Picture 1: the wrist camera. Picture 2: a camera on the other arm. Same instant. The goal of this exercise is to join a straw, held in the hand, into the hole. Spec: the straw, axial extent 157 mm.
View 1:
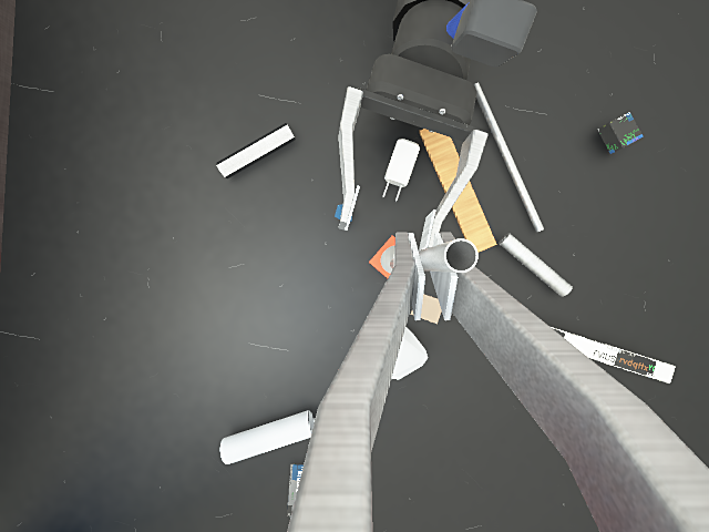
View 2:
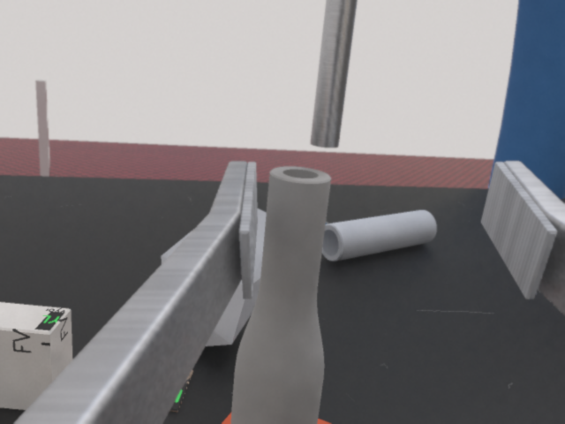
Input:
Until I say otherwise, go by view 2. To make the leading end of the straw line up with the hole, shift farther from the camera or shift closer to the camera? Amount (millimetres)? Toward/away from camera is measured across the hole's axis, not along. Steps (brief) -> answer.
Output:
Tip at (324, 145), hole at (300, 173)
Gap along the axis ≈ 6.8 mm
Pushed straight in, it lands at (321, 169)
Its miss has a component of 6.0 px farther from the camera
Scale that way ≈ 0.89 px/mm
Offset = 6.0 / 0.89 = 6.7 mm
Final answer: 6.7 mm closer
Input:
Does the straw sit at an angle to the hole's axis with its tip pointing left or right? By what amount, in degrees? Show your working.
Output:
Tip at (324, 145)
30 mm back along its center line: (338, 24)
If it were straight, that would be at (338, 24)
The difference has a component of 0.0 px right
At about 4.08 px/mm, that's 0.0 / 4.08 = 0.0 mm
Its rear end leans asin(0.0 / 30) = 0° that way
Final answer: 0 degrees
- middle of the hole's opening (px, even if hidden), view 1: (404, 257)
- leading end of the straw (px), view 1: (395, 263)
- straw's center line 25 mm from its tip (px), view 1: (399, 263)
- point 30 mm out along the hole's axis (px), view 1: (410, 256)
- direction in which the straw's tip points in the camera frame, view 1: [0.00, 0.01, 1.00]
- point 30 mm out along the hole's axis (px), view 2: (313, 51)
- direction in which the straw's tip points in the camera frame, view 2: [-0.09, 0.95, 0.31]
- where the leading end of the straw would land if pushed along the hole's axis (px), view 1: (394, 264)
